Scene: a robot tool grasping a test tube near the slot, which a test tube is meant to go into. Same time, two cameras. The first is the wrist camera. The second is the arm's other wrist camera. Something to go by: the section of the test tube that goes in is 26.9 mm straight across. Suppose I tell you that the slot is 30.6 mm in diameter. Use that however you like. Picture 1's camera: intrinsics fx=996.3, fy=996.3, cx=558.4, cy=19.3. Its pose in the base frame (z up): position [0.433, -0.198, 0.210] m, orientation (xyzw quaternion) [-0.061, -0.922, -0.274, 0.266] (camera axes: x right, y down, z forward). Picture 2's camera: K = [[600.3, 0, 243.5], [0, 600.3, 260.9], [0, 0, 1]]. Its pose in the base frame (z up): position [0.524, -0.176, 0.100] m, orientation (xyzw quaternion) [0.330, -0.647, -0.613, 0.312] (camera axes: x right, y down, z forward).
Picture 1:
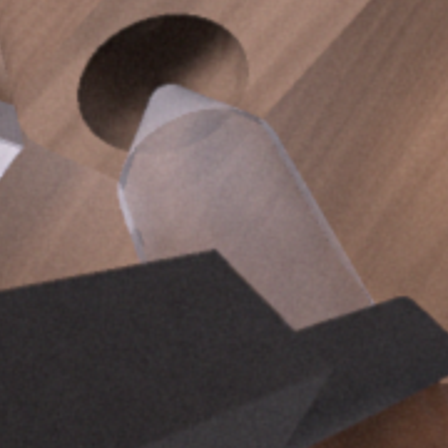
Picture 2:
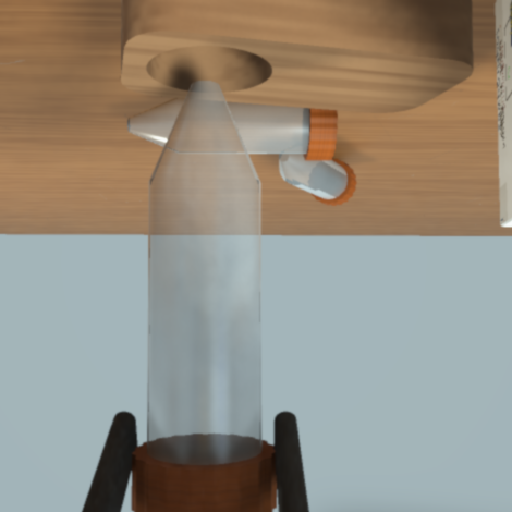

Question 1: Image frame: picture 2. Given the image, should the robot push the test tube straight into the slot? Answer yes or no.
Yes. It's lined up and straight, so slide it straight in.
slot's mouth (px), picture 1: (166, 85)
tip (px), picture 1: (169, 100)
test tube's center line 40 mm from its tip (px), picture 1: (231, 235)
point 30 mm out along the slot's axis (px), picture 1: (211, 179)
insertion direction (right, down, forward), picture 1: [-0.52, -0.47, 0.71]
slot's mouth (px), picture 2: (209, 71)
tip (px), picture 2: (205, 85)
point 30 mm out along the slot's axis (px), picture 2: (209, 194)
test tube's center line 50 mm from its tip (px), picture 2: (204, 290)
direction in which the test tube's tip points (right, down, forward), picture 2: [0.00, -1.00, 0.06]
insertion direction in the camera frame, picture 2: [0.00, -1.00, 0.05]
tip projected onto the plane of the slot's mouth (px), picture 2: (205, 72)
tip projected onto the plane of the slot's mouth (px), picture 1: (164, 90)
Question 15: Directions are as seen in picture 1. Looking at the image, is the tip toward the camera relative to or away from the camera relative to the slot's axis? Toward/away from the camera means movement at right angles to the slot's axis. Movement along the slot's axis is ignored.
away
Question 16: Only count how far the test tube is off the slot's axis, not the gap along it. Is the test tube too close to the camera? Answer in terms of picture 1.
No.
